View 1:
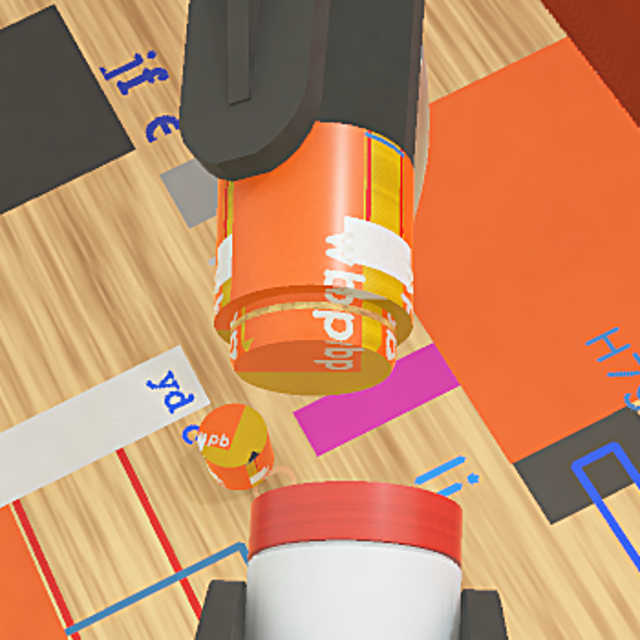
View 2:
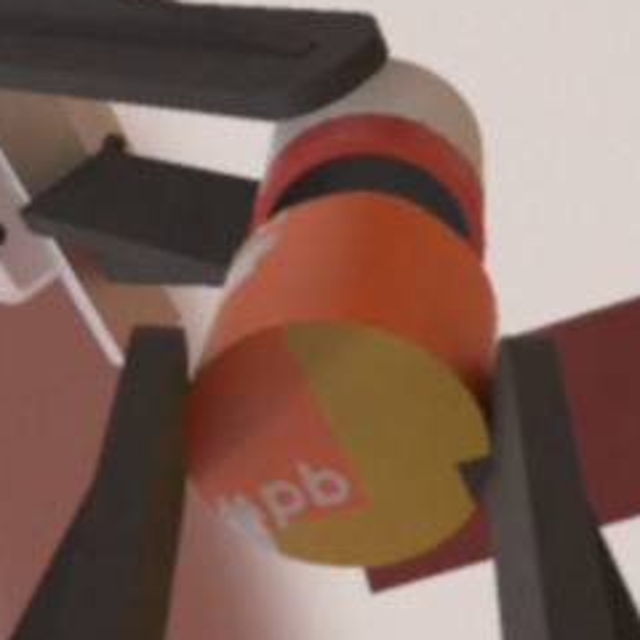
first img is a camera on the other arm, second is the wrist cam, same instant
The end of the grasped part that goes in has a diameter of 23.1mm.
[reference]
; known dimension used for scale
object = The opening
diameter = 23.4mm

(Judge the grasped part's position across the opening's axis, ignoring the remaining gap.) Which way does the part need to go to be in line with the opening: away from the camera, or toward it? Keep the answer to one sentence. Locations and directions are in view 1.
It needs to go toward the camera.

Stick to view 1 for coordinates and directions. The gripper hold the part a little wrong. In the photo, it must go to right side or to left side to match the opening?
Right side

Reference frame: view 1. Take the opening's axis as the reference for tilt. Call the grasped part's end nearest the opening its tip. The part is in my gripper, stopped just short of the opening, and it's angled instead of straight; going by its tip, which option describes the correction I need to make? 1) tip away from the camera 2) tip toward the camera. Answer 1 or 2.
2

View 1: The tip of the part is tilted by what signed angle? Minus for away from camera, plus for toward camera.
-3°

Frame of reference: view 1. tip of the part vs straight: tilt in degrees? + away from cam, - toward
+3°
